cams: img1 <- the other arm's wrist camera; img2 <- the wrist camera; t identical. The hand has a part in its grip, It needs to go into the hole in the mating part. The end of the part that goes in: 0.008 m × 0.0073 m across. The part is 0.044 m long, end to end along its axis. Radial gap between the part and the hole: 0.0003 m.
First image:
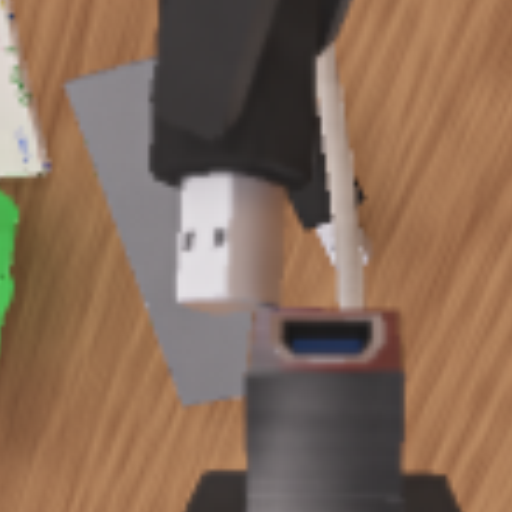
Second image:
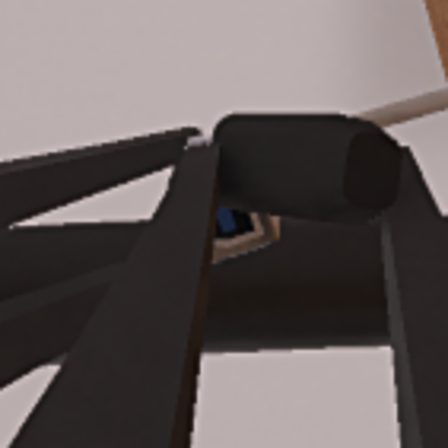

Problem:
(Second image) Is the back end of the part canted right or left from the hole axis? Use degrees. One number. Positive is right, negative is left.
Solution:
33
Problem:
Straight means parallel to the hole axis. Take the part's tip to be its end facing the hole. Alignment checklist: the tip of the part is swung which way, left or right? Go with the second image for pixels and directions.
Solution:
left
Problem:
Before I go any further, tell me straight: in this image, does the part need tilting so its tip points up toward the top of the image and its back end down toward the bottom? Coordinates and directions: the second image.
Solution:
Yes
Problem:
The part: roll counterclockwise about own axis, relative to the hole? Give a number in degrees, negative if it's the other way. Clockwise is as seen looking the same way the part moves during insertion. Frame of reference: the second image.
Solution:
-34
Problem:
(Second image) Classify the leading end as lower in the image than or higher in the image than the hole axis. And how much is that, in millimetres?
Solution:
Higher, 9.3 mm
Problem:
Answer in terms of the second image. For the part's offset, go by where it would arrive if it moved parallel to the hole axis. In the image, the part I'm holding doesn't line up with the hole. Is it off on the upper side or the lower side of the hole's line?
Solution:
upper
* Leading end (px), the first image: x=224, y=306
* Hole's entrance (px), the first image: x=326, y=337
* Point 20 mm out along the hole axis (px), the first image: x=329, y=137
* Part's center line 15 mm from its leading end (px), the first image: x=232, y=151
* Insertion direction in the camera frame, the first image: [-0.03, 0.92, 0.38]
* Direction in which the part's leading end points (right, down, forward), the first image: [-0.03, 0.98, -0.20]
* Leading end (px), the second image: x=204, y=160
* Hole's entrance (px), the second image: x=223, y=213
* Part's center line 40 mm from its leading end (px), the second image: x=354, y=170
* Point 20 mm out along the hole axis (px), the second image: x=215, y=253
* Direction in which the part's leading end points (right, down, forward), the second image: [-0.58, 0.11, 0.81]
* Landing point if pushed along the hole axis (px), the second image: x=205, y=156
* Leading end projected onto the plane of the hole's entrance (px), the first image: x=224, y=334
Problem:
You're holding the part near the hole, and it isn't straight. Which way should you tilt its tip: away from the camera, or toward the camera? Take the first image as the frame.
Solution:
away
